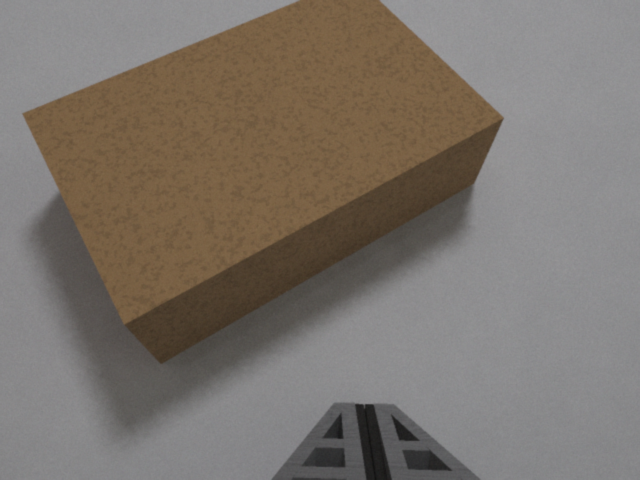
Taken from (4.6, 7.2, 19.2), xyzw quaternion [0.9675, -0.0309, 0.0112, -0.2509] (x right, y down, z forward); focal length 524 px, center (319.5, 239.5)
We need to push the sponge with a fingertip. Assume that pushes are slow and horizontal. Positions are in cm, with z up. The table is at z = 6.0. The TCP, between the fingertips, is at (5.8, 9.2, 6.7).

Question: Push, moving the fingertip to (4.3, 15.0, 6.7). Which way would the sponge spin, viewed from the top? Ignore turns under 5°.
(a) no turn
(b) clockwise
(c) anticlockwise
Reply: a

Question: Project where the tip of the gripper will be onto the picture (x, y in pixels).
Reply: (289, 213)

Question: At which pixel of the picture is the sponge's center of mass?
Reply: (267, 151)
